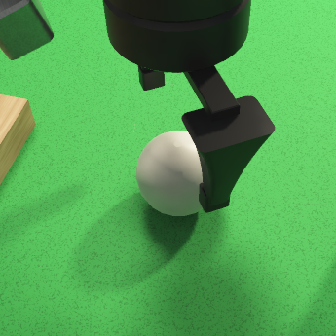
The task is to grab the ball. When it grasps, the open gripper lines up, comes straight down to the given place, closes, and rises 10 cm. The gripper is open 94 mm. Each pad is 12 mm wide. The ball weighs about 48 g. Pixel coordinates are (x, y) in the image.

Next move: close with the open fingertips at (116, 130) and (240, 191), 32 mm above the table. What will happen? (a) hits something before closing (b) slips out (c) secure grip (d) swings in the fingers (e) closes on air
c
